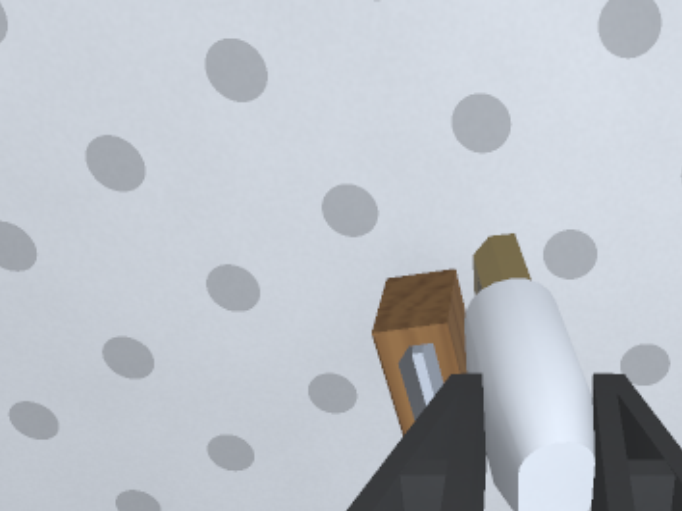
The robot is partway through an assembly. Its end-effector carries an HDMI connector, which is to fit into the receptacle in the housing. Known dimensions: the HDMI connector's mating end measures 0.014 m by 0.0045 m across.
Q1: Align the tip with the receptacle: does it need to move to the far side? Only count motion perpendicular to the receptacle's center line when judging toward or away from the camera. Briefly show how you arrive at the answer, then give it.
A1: Tip at (494, 289), receptacle at (426, 393)
Gap along the axis ≈ 6.9 mm
Pushed straight in, it lands at (496, 260)
Its miss has a component of 141.0 px to the near side
Scale that way ≈ 7.1 px/mm
Offset = 141.0 / 7.1 = 19.9 mm
Answer: Yes

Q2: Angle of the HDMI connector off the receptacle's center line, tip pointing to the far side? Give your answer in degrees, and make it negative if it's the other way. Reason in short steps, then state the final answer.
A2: Tip at (494, 289)
20 mm back along its center line: (532, 412)
If it were straight, that would be at (486, 393)
The difference has a component of 16.9 px to the far side
At about 8.78 px/mm, that's 16.9 / 8.78 = 1.9 mm
Its rear end leans asin(1.9 / 20) = 5° that way, so its tip points to the near side
Answer: -5

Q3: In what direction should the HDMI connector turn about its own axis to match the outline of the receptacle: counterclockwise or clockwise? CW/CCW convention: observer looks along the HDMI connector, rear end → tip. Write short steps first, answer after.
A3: Across its tip, its midline runs from (474, 292) to (514, 287)
Matched to the receptacle, that would run from (474, 294) to (514, 284)
So it's rolled about 9° clockwise
Answer: Counterclockwise

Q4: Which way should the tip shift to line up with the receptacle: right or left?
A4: Left

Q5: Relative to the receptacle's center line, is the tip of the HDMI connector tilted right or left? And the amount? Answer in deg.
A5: 13° left

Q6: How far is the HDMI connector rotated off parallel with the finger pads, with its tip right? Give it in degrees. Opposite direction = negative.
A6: -12
